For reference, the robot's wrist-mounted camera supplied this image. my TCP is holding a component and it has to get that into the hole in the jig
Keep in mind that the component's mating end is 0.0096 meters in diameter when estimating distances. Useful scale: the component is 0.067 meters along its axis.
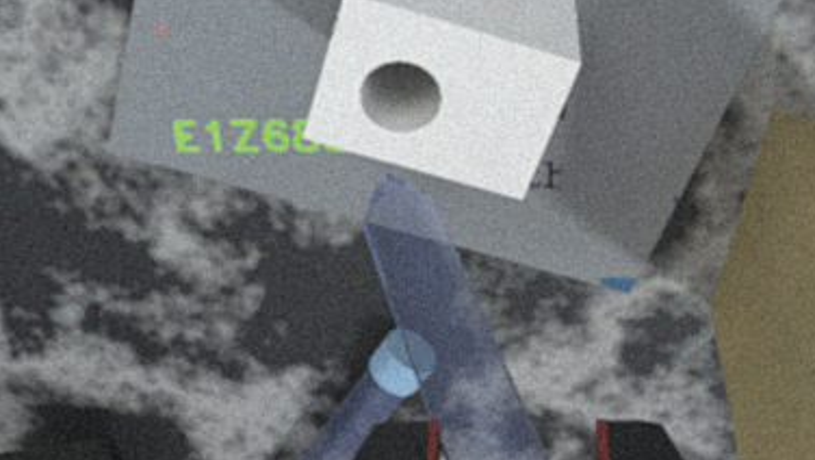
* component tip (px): x=386, y=181
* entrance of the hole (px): x=400, y=97
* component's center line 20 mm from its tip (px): x=423, y=278
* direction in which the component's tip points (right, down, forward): [-0.30, -0.64, 0.71]
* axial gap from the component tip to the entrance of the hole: 22 mm
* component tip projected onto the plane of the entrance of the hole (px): x=399, y=97
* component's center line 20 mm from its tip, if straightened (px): x=371, y=277
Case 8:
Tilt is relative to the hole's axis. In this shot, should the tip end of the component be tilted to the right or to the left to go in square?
It should be tilted to the right.
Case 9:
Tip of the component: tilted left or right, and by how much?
Left by 18°
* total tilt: 18 degrees
